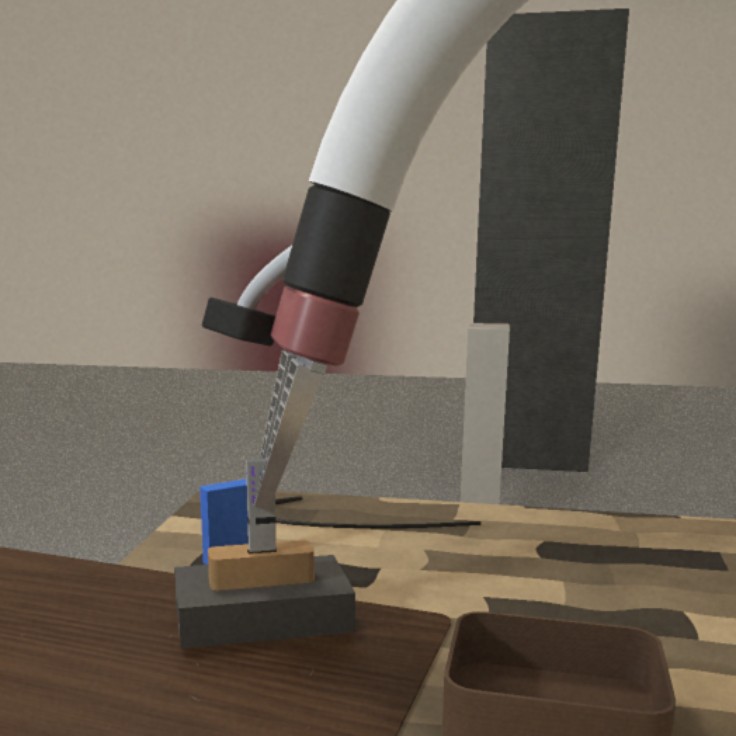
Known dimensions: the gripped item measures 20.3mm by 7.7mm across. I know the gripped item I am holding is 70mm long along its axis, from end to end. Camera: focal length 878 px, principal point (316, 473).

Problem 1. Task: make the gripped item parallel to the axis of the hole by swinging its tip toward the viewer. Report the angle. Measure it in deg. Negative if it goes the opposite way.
0
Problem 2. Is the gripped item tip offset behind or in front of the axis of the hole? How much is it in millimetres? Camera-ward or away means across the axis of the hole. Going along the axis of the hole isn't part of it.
Unclear from this view: somewhere between 8.0 mm in front and 5.0 mm behind. A closer look or another angle would help.
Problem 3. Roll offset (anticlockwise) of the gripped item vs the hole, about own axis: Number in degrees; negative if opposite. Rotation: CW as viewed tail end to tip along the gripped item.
0
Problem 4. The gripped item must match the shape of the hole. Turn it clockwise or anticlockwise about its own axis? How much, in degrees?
0 degrees
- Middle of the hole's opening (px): (262, 550)
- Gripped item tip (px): (262, 549)
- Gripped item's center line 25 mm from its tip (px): (261, 517)
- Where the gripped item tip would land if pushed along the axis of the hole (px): (262, 550)
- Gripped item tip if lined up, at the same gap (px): (262, 549)
